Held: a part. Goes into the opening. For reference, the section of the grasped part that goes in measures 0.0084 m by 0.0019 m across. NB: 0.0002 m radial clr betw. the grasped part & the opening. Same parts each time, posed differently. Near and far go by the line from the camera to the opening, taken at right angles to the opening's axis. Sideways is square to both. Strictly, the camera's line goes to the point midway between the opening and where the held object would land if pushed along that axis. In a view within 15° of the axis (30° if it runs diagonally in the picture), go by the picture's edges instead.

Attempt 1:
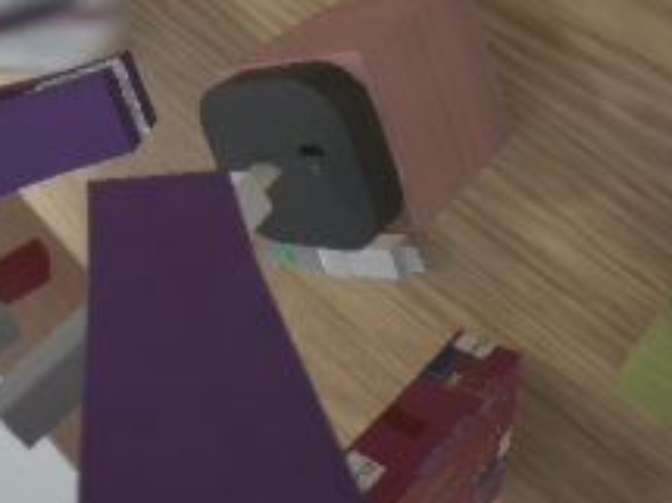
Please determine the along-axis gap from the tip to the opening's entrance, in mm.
11 mm

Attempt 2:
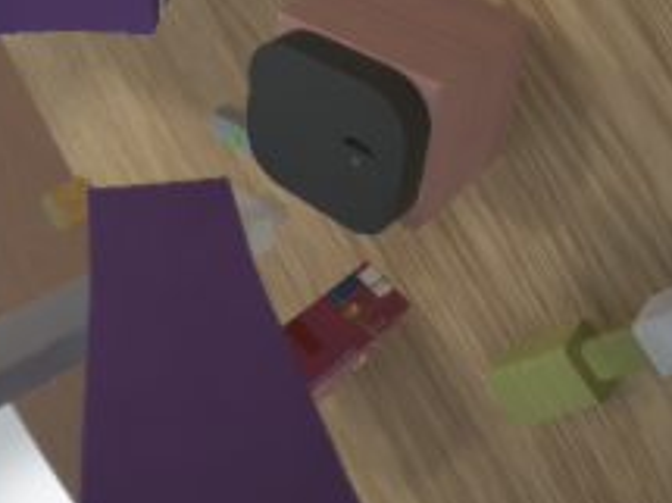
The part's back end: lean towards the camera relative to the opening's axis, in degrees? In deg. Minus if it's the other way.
0
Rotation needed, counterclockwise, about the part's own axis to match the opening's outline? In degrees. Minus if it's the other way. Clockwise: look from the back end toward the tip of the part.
0
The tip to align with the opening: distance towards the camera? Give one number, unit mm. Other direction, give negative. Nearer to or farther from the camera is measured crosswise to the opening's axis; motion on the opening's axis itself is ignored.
0
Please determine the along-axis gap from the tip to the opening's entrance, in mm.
25 mm

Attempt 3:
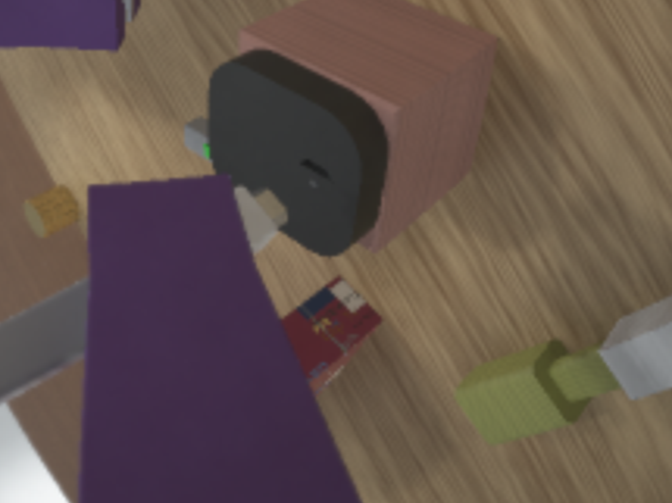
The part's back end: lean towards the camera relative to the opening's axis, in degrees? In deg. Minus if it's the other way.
0
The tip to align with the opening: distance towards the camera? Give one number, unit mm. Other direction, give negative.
-5
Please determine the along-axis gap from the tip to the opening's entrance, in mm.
16 mm

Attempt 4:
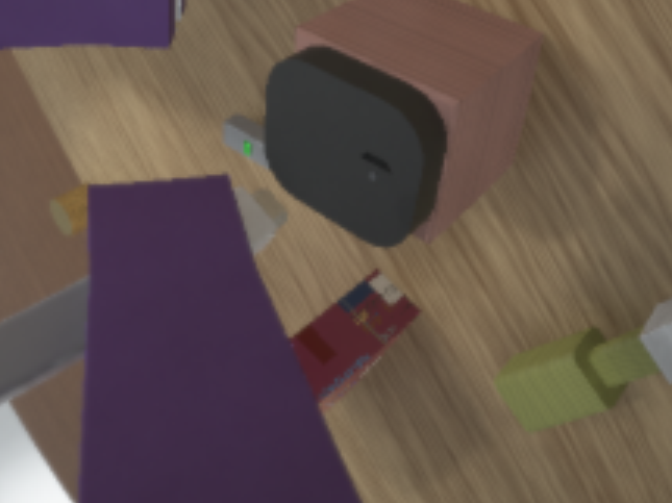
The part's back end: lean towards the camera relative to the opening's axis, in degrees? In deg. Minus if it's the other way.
0
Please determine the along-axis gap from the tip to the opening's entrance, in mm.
28 mm

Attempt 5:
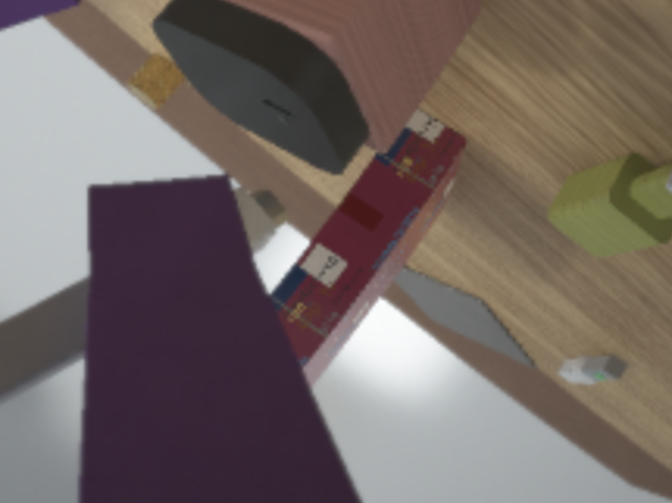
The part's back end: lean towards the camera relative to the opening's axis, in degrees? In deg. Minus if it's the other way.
26
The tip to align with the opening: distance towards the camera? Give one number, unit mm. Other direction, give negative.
4
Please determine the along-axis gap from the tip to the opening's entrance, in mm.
14 mm

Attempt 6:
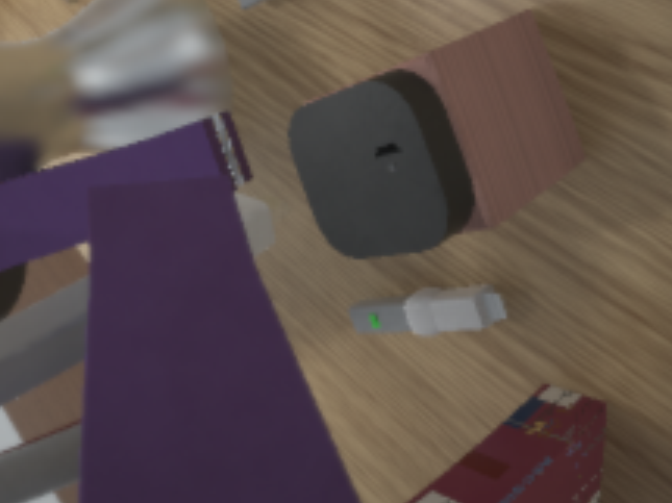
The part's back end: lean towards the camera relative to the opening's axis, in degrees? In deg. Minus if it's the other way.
2
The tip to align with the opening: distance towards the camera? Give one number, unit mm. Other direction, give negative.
1
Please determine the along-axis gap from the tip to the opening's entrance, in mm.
29 mm

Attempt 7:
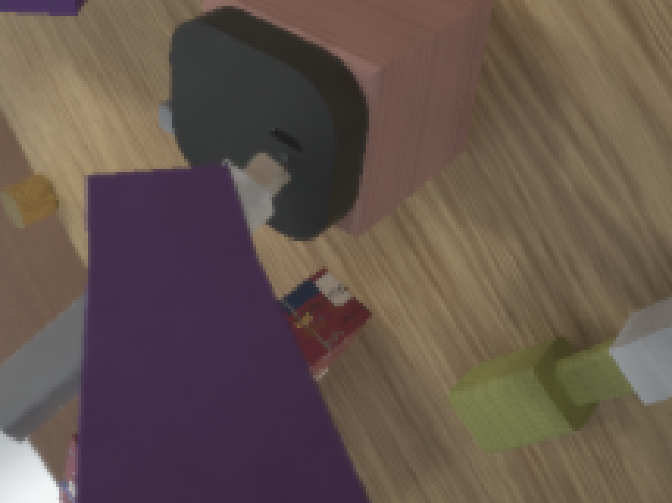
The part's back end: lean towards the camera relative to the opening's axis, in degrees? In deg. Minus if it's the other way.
-17
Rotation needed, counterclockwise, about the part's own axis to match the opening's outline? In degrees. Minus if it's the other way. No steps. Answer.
10
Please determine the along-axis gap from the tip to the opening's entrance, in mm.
4 mm

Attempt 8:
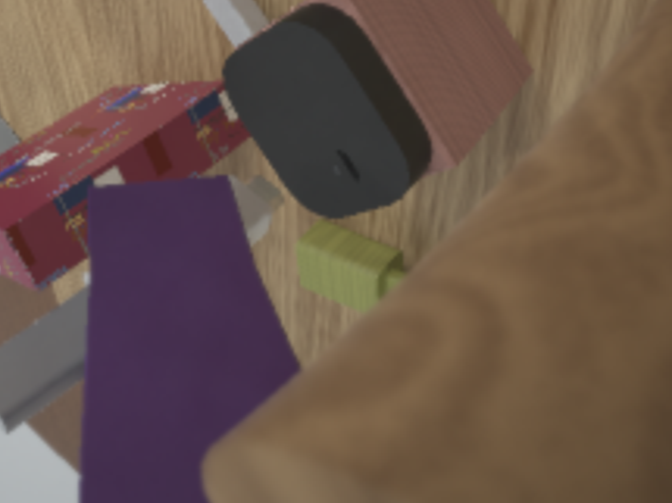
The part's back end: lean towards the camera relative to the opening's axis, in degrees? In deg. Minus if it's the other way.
0
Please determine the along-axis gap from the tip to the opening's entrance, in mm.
20 mm
